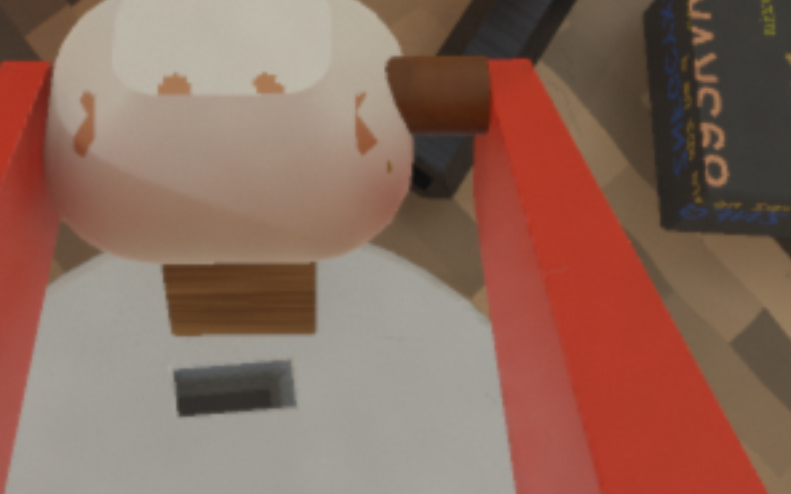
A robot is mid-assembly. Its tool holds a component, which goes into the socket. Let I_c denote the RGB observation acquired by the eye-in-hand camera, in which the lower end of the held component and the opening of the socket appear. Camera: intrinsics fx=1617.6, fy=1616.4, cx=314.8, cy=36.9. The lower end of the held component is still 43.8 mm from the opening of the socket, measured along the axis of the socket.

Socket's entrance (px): (235, 387)
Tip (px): (245, 313)
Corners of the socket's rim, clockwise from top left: (173, 368), (291, 358), (297, 405), (177, 416)
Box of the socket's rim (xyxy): [173, 358, 297, 416]
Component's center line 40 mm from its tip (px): (224, 62)
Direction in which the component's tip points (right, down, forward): [0.01, 0.66, 0.75]
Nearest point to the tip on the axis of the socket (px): (288, 301)
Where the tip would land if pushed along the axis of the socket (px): (200, 397)
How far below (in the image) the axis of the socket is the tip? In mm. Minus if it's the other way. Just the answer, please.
1
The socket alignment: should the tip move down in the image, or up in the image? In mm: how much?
Up, 1 mm
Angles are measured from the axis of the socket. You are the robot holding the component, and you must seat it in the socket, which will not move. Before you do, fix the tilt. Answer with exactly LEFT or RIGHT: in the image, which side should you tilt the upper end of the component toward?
RIGHT
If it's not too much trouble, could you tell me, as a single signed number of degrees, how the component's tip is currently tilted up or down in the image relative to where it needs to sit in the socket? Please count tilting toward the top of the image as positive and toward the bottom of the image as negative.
-17.1°
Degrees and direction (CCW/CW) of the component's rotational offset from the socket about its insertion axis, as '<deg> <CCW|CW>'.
8.2 CW
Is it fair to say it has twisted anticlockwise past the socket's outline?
No
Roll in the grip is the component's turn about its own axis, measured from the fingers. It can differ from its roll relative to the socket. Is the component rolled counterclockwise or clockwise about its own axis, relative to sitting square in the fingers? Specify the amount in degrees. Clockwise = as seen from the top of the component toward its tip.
0.0°
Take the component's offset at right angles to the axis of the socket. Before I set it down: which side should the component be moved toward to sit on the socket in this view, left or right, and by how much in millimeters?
Right, 4 millimeters
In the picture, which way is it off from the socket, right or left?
left
